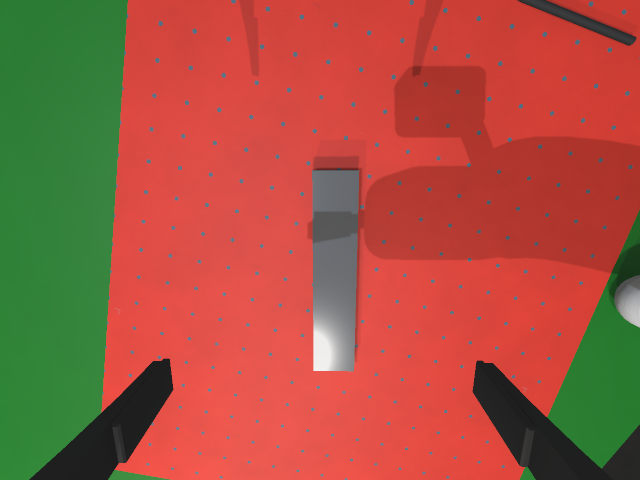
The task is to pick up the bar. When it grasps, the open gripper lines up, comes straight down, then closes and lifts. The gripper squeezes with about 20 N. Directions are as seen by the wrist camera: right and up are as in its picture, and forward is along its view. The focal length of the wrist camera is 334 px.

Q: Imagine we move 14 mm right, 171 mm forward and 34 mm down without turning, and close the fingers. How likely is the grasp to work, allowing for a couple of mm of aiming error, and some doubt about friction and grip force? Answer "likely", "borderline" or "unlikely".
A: likely
